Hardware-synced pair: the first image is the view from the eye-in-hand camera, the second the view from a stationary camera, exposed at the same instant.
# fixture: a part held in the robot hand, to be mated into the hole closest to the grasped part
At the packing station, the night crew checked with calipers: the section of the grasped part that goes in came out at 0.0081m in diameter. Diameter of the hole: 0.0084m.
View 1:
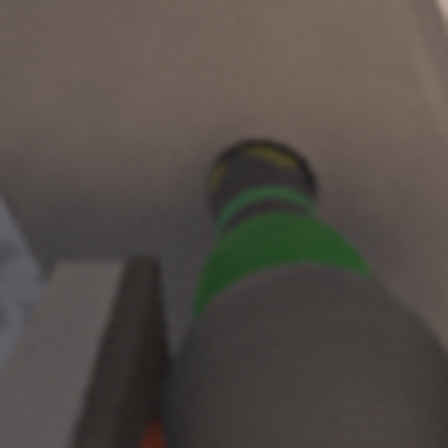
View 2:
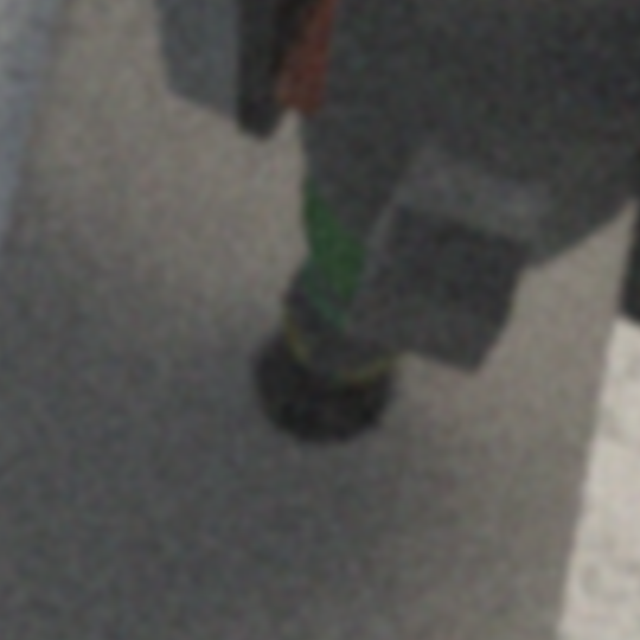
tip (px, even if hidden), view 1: (258, 191)
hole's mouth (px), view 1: (263, 189)
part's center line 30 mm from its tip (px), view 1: (305, 392)
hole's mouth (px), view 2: (323, 378)
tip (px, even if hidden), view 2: (345, 320)
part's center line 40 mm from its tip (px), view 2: (505, 49)
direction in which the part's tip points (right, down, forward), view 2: [-0.12, 0.36, 0.93]
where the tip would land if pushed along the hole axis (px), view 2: (343, 352)
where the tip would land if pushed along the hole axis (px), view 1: (263, 166)
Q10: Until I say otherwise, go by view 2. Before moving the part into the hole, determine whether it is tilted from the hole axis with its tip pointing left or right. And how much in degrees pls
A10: left, 10°
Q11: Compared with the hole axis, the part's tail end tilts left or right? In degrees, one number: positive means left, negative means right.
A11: -10
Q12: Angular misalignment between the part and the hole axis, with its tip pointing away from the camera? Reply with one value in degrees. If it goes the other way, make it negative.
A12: 4
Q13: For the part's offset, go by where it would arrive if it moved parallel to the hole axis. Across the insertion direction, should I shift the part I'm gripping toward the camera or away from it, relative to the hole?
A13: I should shift it toward the camera.
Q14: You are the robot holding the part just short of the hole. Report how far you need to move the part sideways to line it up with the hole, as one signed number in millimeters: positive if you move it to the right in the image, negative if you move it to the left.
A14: -1.1 mm
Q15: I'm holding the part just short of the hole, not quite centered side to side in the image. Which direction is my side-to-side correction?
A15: Leftward.
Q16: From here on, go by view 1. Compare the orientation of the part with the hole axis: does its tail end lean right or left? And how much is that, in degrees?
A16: right, 11°
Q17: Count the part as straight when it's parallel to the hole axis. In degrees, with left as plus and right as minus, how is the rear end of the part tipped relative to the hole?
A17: -11°
